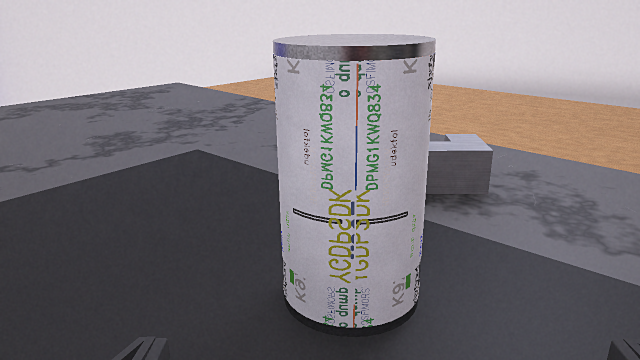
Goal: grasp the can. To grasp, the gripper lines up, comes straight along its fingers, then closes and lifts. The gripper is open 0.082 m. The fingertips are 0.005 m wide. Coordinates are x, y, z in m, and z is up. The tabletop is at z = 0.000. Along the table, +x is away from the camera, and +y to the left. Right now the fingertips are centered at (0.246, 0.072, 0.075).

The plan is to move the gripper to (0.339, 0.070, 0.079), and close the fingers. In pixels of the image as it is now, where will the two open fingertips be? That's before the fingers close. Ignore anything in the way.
(247, 169) and (472, 168)

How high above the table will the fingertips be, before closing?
0.079 m

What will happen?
The fingers miss it, and close on air.
